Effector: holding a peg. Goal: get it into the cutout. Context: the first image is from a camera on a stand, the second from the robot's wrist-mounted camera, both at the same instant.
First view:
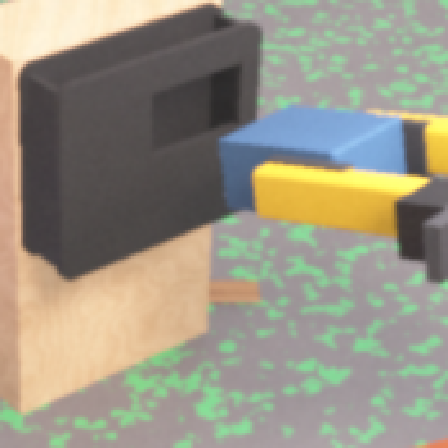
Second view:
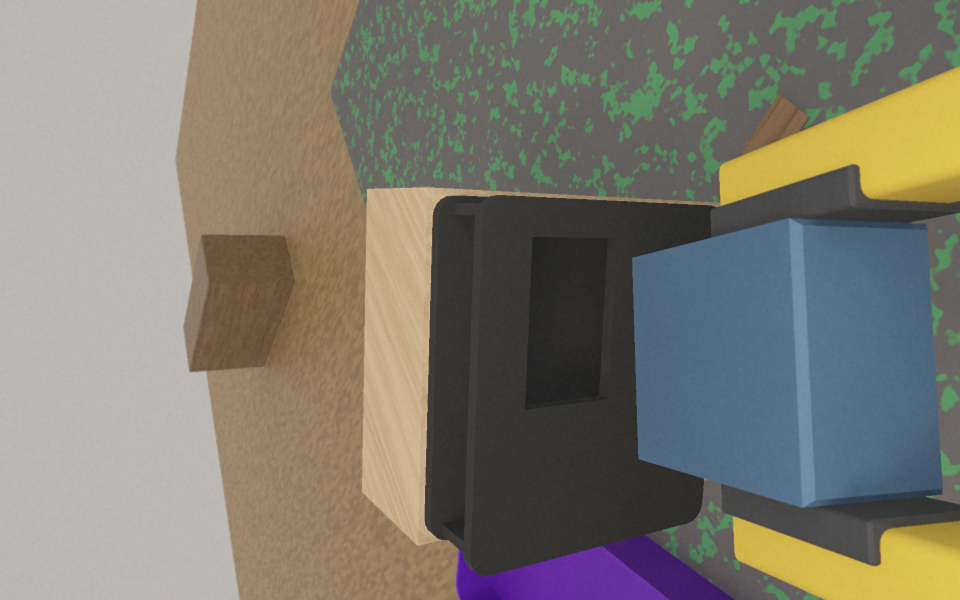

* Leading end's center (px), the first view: (256, 155)
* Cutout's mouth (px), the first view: (196, 110)
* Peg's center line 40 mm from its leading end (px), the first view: (349, 166)
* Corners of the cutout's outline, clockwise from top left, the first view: (152, 94), (241, 62), (238, 125), (151, 158)
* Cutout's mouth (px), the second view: (572, 322)
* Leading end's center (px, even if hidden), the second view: (685, 356)
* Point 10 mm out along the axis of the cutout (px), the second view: (598, 328)
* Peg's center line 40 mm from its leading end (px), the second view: (827, 358)
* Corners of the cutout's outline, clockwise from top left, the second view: (532, 236), (617, 238), (608, 398), (524, 409)
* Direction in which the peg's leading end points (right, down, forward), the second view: [-0.28, 0.07, 0.96]
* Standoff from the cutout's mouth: 35.4 mm
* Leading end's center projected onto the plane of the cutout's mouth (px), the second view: (580, 329)
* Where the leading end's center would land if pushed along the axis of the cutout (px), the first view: (192, 118)
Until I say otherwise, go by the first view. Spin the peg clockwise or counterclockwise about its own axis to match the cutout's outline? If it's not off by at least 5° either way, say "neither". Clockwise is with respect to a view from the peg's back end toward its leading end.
neither
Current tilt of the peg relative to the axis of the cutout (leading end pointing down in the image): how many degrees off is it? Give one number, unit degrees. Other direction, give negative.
18
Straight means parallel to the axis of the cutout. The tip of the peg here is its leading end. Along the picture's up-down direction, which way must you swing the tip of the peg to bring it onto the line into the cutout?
Upward
